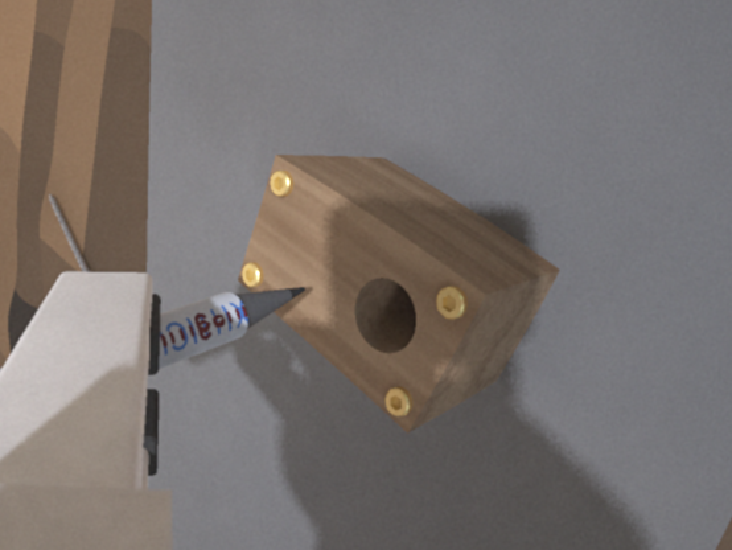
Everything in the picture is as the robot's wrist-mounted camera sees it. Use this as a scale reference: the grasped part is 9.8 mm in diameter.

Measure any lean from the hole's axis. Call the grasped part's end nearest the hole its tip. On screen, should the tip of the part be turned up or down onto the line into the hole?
down
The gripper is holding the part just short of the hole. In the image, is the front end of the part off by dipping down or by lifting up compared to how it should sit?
up
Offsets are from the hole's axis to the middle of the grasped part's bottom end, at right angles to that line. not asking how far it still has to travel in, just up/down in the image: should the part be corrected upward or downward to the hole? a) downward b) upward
a
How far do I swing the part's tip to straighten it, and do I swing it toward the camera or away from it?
2.3°, away from the camera
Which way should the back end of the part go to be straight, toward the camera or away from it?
Toward the camera, by 2.3°.
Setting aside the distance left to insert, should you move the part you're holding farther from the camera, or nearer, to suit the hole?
Nearer
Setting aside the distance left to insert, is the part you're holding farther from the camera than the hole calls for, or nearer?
Farther
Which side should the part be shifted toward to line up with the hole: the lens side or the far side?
the lens side
